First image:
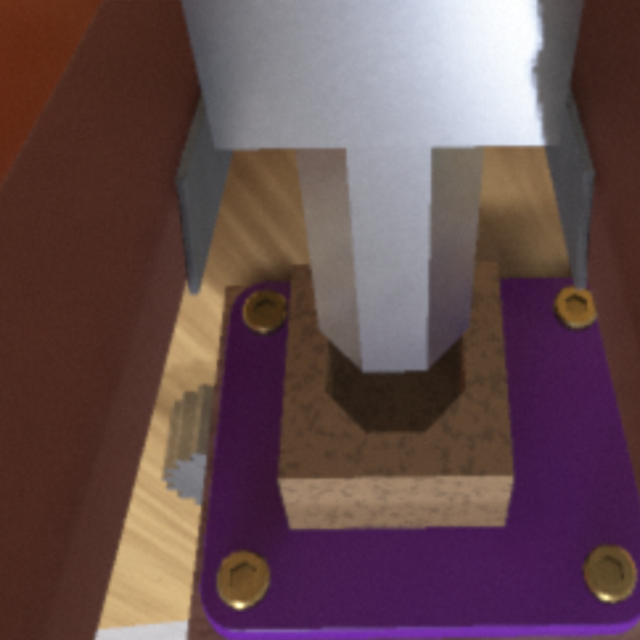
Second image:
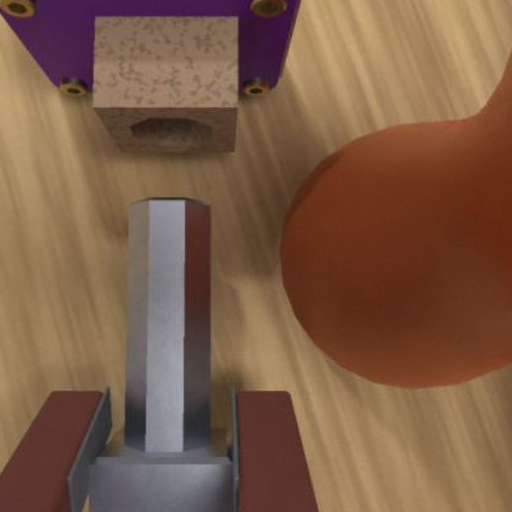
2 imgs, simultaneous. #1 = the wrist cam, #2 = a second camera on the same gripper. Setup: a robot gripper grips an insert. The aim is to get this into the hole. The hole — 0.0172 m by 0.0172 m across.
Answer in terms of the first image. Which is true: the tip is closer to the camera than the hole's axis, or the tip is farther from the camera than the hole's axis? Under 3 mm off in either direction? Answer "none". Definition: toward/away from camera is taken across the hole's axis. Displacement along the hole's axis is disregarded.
none

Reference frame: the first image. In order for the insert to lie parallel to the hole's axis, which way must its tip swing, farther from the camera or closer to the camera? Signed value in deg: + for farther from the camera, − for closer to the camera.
0

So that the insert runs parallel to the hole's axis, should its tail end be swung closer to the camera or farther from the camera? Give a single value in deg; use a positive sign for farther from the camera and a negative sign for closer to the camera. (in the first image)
0
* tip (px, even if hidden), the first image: [394, 302]
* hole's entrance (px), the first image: [395, 362]
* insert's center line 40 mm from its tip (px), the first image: [389, 87]
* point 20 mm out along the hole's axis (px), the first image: [393, 285]
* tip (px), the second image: [171, 204]
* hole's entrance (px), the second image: [172, 132]
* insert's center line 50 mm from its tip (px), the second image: [168, 449]
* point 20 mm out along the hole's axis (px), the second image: [171, 224]
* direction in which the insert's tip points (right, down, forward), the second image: [0.00, -0.99, 0.11]
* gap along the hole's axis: 15.8 mm
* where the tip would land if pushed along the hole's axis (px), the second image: [172, 132]
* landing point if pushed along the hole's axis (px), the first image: [395, 362]
